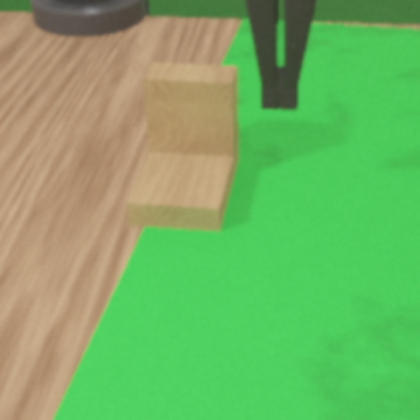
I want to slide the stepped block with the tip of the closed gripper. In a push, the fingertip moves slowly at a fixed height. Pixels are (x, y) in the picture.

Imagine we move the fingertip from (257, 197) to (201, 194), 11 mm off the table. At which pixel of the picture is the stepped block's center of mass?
(189, 145)

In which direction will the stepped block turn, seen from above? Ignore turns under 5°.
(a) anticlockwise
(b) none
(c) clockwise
c
